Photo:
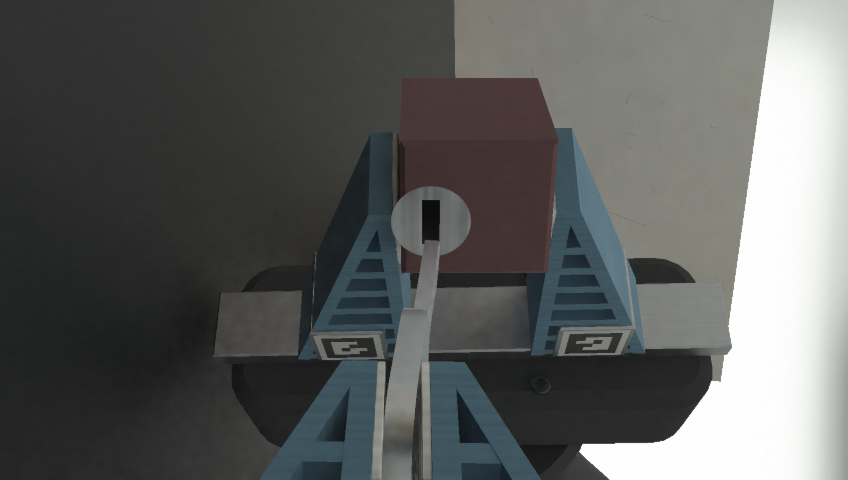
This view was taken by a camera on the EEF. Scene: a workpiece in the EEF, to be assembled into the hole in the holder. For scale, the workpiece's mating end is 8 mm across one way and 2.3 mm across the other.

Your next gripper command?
Swing the workpiece's rear end 5 deg right, pivoting on its tip. Shift the workpiece 0.0009 m toward the camera. Then slide it straight in.
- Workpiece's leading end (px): x=432, y=251
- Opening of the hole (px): x=430, y=222
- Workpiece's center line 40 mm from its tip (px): x=408, y=415
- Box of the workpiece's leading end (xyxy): [425, 245, 439, 258]
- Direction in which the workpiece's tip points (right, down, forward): [0.08, -0.52, 0.85]
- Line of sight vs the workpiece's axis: 32 deg
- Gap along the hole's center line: 0.0086 m
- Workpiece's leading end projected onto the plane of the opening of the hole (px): x=432, y=226
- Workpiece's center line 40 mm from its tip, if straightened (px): x=436, y=410
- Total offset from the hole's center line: 0.0009 m
